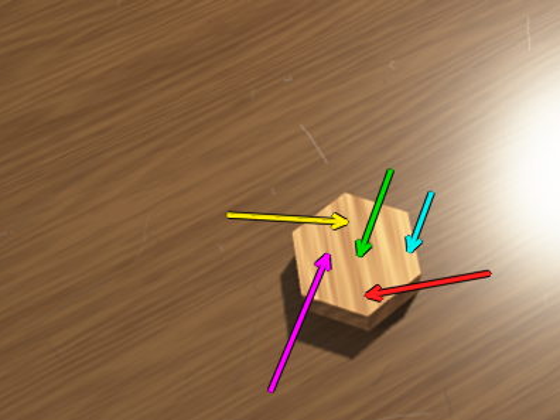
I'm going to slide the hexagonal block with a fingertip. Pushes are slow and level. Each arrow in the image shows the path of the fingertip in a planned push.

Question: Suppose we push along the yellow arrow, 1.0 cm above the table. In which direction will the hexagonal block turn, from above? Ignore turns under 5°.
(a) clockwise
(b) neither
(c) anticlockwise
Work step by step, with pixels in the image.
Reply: The push goes from (228, 215) to (345, 222).
In the image, it goes mostly right.
The center of mass is at (357, 261).
The push's line passes above the center of mass.
Pushing right, above the center of mass, turns it clockwise.
Answer: a
